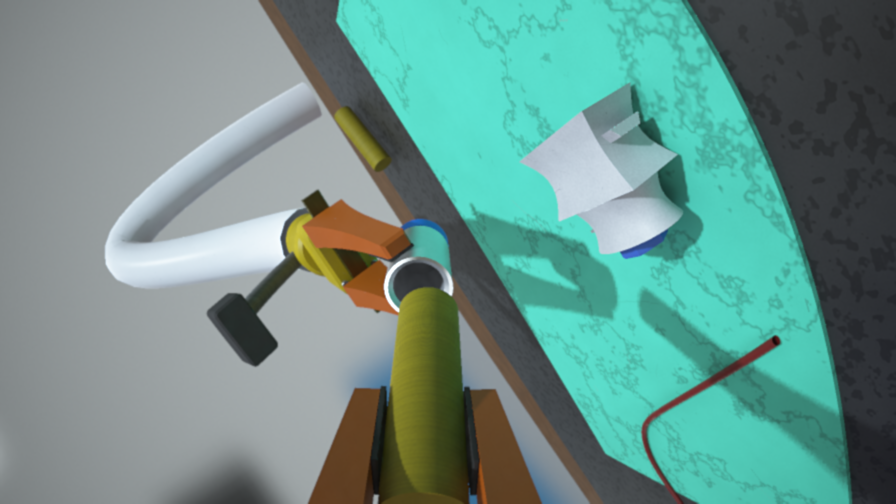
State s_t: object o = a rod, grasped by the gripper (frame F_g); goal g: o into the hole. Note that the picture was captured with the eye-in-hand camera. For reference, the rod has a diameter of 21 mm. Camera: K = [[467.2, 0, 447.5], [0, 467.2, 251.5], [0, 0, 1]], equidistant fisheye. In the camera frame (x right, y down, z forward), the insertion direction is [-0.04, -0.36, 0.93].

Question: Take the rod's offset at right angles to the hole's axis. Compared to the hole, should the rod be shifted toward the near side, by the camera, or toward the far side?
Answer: Toward the far side, 3.4 mm.
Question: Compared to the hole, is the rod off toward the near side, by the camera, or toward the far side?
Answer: Toward the near side, 3.4 mm.
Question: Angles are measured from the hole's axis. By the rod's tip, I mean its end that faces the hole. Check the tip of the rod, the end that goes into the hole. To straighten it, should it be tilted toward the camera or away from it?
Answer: Away from it
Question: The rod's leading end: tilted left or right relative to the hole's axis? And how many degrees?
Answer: 1° right
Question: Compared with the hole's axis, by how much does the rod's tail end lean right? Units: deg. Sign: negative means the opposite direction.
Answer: -1
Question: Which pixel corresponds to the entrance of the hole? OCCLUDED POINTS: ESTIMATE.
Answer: [418, 288]
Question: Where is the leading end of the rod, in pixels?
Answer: [428, 312]
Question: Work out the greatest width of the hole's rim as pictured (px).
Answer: 52
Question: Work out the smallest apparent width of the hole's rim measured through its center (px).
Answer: 47
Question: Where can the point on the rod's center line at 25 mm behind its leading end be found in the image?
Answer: [427, 359]
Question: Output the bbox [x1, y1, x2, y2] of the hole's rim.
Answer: [392, 264, 444, 311]
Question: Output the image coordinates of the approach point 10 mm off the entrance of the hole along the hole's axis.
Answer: [418, 299]
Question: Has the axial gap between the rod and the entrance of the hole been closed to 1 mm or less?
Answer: no
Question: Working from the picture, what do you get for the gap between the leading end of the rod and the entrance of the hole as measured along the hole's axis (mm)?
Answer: 26.3
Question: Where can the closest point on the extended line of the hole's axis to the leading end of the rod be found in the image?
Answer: [417, 320]
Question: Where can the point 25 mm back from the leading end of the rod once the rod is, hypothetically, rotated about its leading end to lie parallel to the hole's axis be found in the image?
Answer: [428, 351]
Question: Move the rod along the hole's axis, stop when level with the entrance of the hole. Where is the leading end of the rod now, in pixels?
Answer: [428, 281]
